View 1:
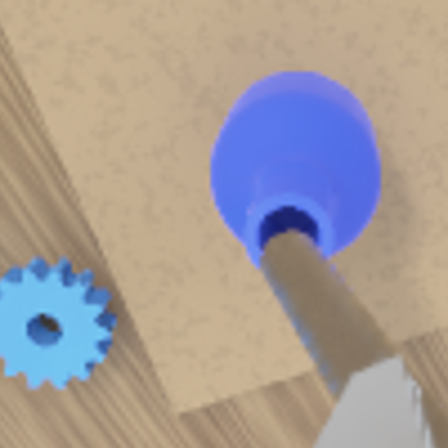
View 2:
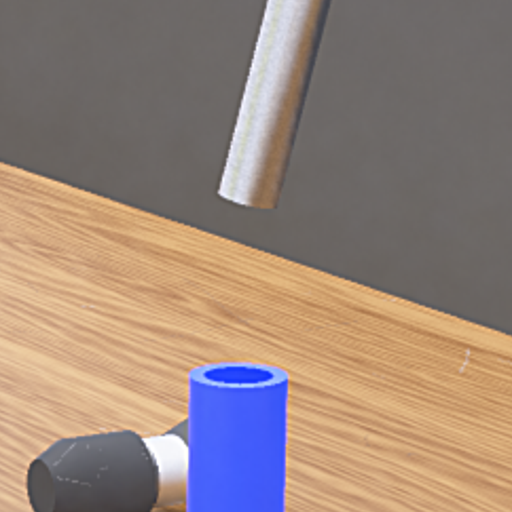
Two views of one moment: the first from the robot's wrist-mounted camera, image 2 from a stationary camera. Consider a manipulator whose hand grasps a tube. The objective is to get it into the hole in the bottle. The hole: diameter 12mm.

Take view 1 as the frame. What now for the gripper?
Swing the tube's rear end 13 degrees to the left, pivoting on its tip. Move the tube 1.4 mm to the left and 3.9 mm toward the bottom of the picture. Then slide it straight in.
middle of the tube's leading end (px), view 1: (291, 261)
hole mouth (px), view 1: (289, 237)
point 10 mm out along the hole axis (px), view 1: (287, 252)
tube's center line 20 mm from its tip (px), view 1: (317, 301)
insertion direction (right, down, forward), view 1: [-0.07, -0.41, 0.91]
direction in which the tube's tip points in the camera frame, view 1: [-0.29, -0.42, 0.86]
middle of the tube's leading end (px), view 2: (248, 199)
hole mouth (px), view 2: (238, 375)
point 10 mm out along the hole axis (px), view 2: (239, 319)
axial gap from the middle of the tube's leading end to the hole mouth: 30.2 mm
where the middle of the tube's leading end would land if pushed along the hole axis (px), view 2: (244, 369)
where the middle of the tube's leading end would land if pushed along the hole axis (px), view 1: (295, 217)
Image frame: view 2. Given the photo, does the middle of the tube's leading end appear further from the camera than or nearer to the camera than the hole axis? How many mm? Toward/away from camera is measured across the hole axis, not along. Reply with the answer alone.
further, 4.0 mm
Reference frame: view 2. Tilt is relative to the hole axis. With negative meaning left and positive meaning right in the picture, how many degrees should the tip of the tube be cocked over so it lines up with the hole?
13°
